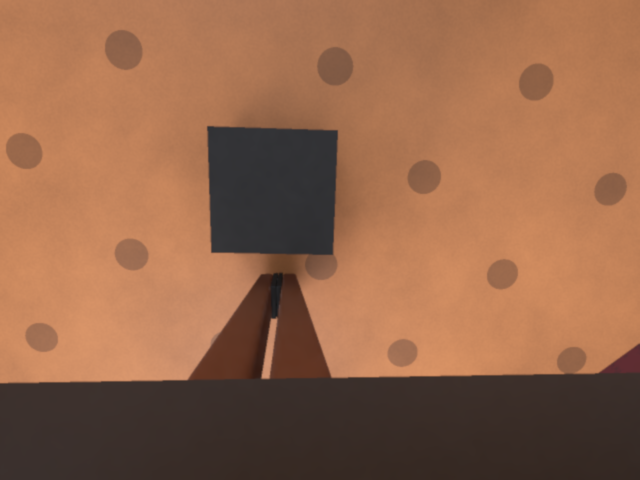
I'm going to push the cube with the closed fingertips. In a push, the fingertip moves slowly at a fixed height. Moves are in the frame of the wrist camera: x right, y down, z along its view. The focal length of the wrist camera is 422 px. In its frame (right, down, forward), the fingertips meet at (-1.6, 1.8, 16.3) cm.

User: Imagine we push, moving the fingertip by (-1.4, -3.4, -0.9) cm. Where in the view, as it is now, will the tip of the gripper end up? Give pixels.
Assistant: (237, 198)

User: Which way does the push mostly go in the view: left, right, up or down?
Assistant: up

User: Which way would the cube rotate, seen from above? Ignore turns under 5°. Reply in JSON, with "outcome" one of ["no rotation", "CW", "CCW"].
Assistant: {"outcome": "CW"}
